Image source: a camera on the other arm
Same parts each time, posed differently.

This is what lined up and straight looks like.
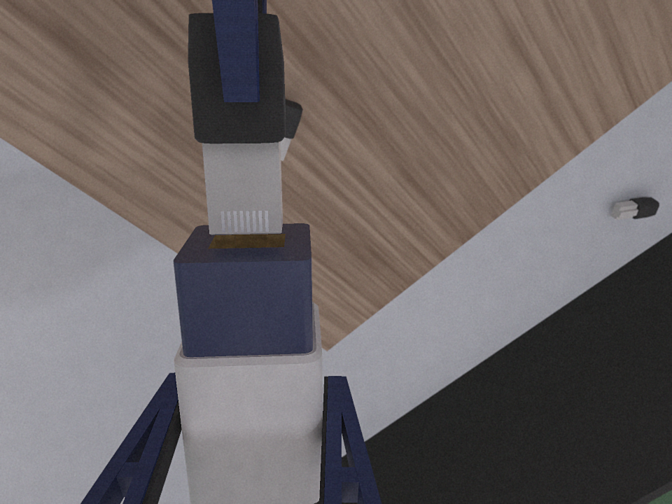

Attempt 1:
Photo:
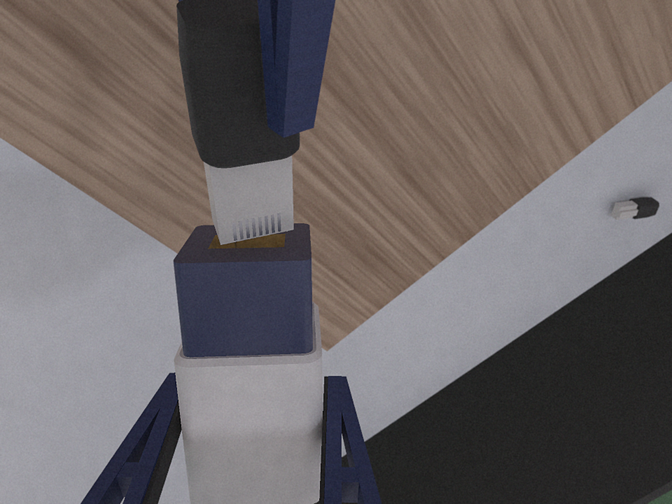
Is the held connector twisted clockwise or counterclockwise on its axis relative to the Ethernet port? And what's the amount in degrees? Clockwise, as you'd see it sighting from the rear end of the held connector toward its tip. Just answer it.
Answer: 17.7° counterclockwise
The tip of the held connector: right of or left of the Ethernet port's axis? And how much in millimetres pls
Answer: 0.9 mm right
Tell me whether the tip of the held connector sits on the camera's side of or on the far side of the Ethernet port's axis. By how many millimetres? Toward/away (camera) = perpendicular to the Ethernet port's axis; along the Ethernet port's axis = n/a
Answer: 4.1 mm to the camera's side
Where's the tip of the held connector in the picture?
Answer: [252, 225]
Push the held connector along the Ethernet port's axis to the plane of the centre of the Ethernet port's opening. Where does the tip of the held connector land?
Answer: [254, 248]

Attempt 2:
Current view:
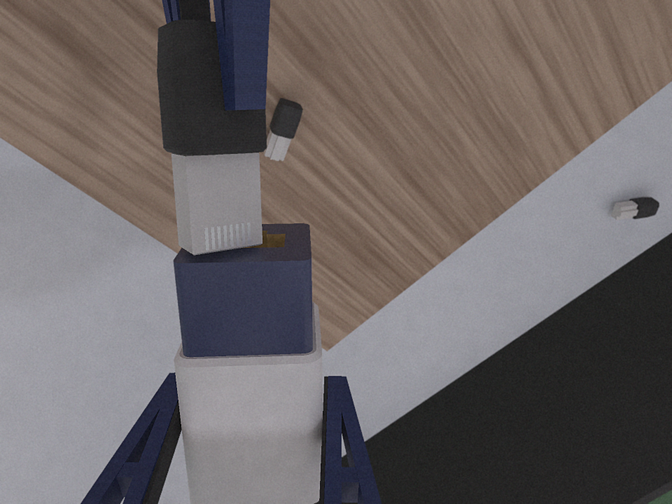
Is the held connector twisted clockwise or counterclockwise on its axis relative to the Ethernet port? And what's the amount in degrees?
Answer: 30.6° counterclockwise
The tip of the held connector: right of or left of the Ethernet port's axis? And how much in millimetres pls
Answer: 4.5 mm left
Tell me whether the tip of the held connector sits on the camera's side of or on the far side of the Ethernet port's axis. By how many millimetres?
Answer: 3.5 mm to the camera's side
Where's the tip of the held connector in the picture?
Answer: [221, 245]
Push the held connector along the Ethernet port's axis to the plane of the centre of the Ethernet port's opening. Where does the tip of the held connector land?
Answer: [221, 249]

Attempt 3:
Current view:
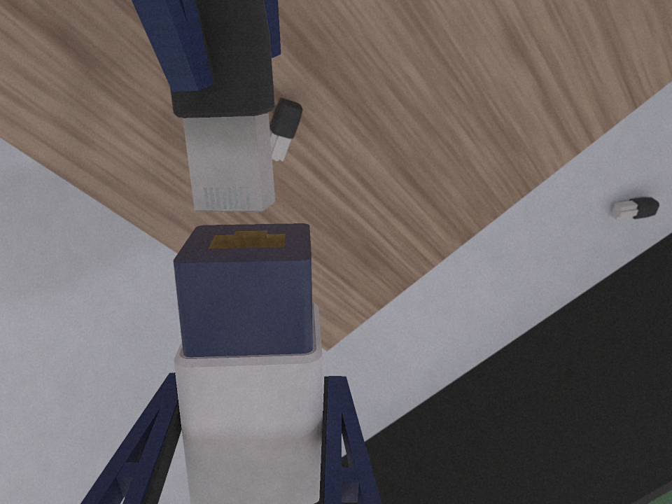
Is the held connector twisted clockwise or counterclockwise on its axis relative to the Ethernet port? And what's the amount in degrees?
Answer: 14.1° clockwise
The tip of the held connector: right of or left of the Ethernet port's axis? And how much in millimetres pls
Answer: 1.7 mm left
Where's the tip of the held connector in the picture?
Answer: [235, 207]
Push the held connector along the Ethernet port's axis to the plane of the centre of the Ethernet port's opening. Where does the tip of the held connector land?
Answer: [238, 241]

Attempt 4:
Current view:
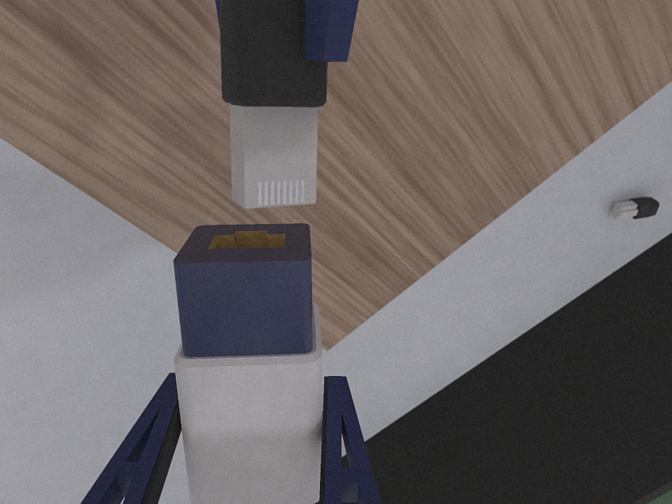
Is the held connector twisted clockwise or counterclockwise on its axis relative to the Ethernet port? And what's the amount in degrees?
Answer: 23.5° counterclockwise
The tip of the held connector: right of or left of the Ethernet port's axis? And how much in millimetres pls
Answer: 4.4 mm right
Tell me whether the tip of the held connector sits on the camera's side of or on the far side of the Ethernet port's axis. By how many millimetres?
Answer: 4.1 mm to the camera's side
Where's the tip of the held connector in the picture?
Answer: [273, 202]
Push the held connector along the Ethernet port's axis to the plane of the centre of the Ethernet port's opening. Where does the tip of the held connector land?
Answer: [275, 247]

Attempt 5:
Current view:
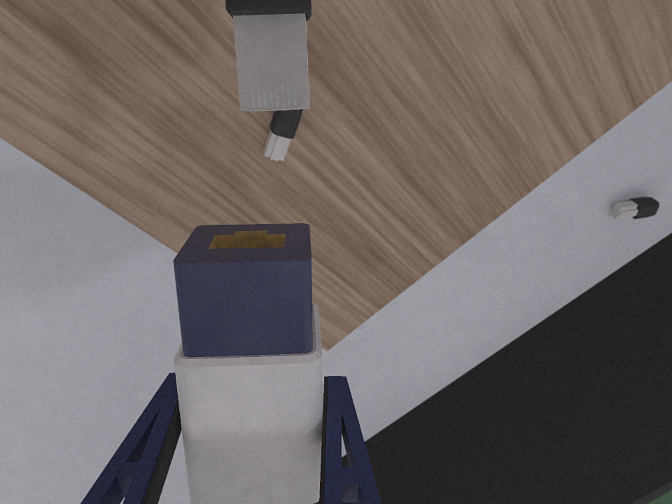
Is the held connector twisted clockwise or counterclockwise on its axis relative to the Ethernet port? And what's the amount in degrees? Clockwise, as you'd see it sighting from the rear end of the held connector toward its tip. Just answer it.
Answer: 1.7° clockwise
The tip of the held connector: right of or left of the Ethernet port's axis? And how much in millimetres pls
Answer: 5.8 mm right
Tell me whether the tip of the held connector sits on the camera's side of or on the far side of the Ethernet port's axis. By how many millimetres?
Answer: 8.6 mm to the far side
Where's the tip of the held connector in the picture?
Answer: [276, 109]
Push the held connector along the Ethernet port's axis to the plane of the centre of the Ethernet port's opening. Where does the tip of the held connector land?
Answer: [280, 225]

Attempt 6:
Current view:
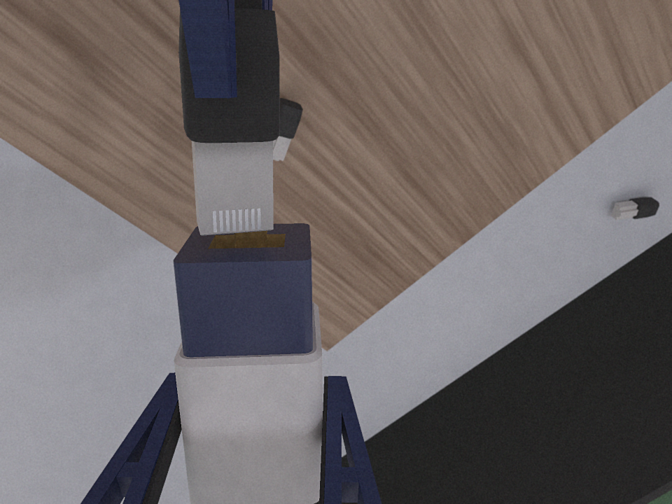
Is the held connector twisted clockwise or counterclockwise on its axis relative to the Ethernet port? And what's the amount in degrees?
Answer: 14.9° counterclockwise
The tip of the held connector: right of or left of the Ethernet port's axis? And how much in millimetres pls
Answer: 2.1 mm left
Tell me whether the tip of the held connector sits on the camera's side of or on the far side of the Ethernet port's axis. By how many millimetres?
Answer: 1.0 mm to the camera's side
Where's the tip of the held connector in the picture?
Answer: [234, 226]
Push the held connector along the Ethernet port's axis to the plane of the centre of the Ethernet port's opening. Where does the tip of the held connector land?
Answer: [235, 243]

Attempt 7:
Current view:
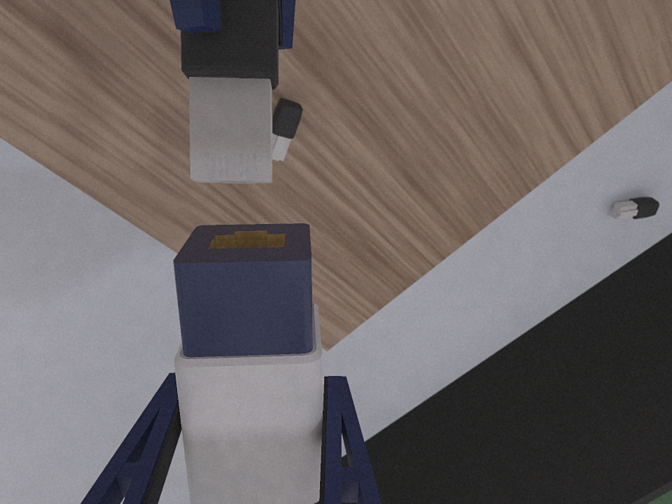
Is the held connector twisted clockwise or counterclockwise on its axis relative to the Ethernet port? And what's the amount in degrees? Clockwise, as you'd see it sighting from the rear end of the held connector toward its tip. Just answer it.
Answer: 1.0° counterclockwise
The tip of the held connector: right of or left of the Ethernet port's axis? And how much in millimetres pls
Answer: 1.8 mm left
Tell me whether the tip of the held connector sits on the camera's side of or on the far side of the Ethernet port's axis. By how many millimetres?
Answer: 4.9 mm to the camera's side
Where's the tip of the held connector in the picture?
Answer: [233, 181]
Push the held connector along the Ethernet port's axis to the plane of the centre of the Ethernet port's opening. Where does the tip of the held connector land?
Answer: [237, 251]
